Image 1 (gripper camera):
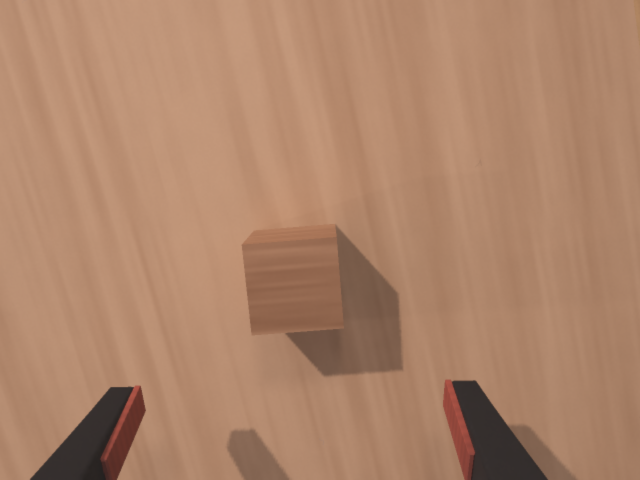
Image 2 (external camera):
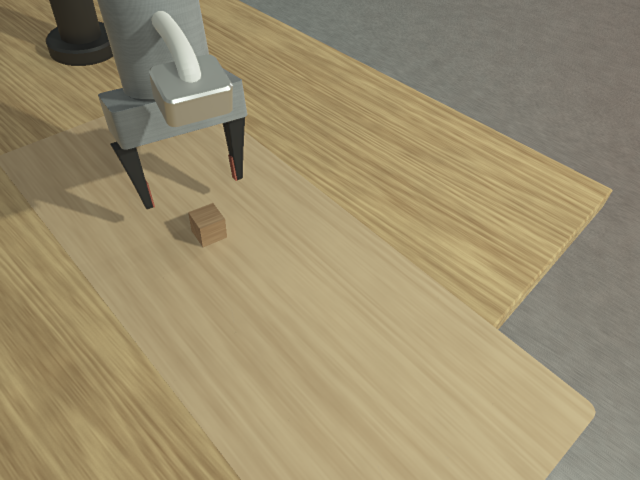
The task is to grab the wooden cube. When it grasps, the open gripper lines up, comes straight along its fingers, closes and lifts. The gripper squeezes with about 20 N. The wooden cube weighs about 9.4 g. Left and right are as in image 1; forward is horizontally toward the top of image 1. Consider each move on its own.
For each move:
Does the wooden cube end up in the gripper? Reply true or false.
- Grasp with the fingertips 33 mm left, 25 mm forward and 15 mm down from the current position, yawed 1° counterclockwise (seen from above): false
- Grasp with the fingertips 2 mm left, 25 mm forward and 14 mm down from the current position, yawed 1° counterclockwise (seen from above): true
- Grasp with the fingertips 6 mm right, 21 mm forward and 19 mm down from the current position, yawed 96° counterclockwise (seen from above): true
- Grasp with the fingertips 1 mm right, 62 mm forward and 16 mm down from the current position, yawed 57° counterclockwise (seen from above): false
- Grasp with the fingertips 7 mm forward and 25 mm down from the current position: false
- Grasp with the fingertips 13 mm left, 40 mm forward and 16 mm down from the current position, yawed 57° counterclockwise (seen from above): false
